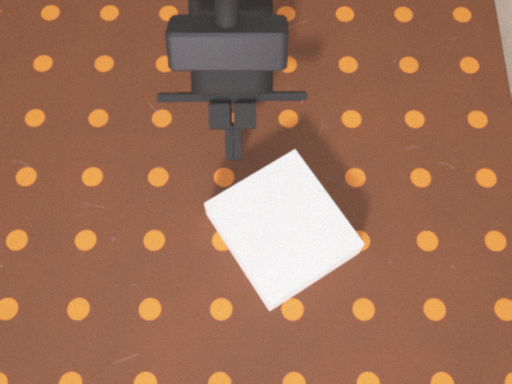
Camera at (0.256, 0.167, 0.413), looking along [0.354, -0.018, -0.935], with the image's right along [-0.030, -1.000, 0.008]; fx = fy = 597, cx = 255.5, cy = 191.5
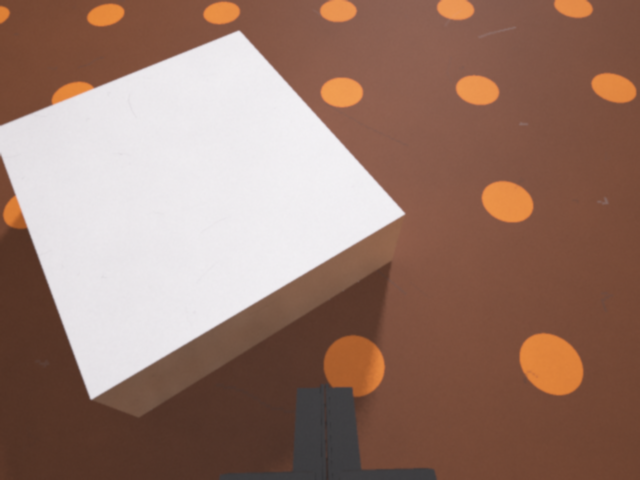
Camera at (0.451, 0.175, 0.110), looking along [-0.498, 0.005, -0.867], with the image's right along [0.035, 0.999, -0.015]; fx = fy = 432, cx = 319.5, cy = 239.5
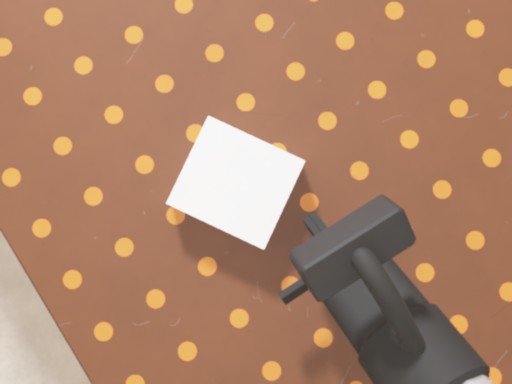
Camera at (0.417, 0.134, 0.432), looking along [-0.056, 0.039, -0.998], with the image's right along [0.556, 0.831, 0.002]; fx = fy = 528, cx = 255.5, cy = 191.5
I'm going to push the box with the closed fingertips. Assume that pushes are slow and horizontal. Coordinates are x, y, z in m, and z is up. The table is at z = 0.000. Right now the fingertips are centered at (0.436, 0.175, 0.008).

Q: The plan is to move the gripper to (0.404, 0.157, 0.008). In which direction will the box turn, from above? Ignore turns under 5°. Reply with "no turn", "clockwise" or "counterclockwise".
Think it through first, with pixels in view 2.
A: The push goes from (325, 409) to (249, 282).
In view 2, it goes mostly up.
The center of mass is at (196, 196). Projected to the push's height, it's at (199, 204).
The push's line passes through the center of mass.
Pushing up, through the center of mass, slides it with almost no turn.
Answer: no turn

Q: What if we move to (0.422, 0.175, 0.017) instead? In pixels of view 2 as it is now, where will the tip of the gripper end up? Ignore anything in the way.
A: (322, 338)

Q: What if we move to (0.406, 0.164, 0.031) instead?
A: (265, 241)
